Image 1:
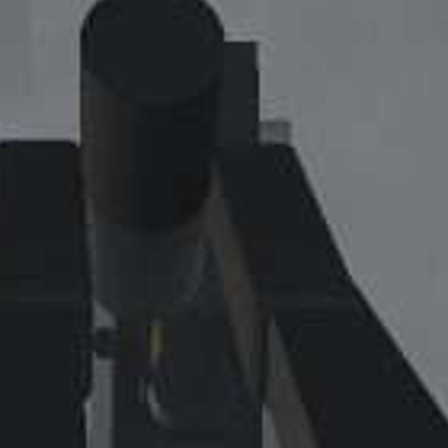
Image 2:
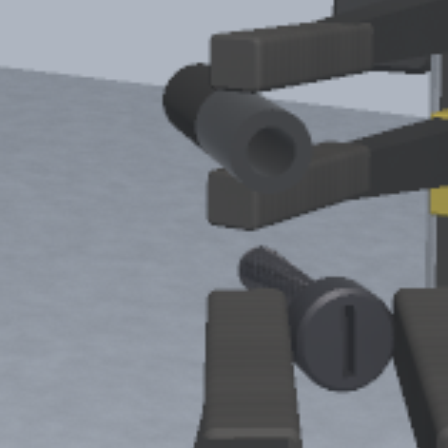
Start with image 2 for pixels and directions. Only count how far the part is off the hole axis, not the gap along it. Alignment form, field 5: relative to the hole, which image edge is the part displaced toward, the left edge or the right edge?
Left edge
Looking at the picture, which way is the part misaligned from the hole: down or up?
Down
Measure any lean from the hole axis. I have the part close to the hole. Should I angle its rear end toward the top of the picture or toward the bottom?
Bottom
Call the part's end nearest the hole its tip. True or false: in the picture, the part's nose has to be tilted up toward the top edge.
True
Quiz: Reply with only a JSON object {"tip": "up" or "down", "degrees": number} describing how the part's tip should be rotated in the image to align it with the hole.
{"tip": "up", "degrees": 2}
